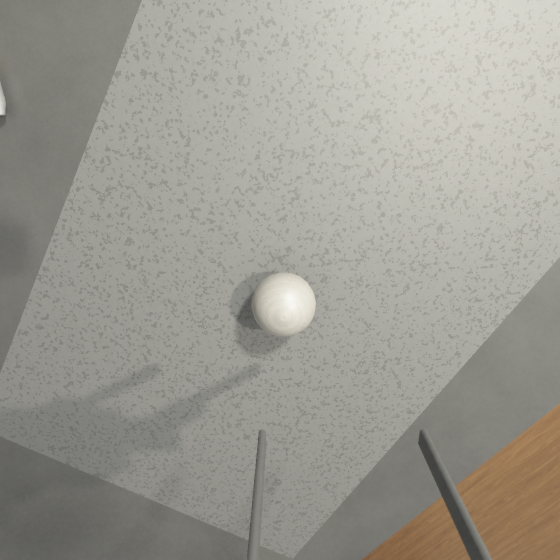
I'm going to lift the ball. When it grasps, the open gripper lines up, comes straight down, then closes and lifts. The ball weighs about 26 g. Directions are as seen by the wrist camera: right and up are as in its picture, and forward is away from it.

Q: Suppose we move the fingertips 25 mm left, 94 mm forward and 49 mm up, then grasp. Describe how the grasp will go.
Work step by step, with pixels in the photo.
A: Open fingertips: [235, 306] and [330, 305]
Their height above the table: 21 mm
Way in: clear.
The fingers overlap it by 22 mm from their tips.
Width at the pads: 43 mm
Once gripped, the pads press on it head-on.
Weight: about 26 g
Center of mass: [283, 304], 2 mm horizontally from the middle of where it's gripped
The pads can hold that.
Answer: It's held firmly, and lifts cleanly.
